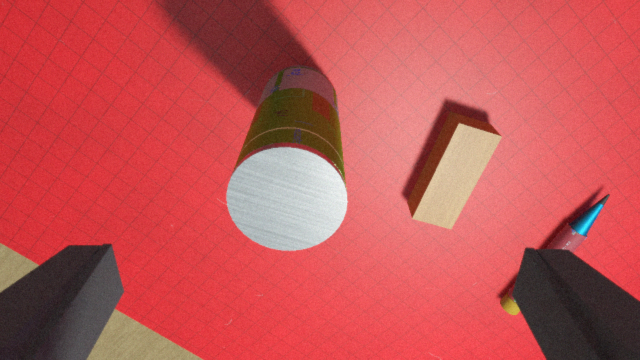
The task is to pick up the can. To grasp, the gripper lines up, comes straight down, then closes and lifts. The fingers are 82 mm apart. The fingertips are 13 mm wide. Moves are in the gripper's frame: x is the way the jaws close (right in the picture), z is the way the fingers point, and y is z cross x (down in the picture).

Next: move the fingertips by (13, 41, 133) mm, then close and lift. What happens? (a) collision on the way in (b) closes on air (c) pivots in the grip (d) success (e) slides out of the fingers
a

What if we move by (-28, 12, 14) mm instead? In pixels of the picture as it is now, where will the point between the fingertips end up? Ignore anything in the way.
(203, 268)

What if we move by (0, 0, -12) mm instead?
(318, 311)

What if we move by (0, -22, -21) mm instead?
(318, 239)

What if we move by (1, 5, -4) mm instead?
(321, 300)

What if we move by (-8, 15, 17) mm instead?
(287, 270)

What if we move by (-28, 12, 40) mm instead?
(222, 211)
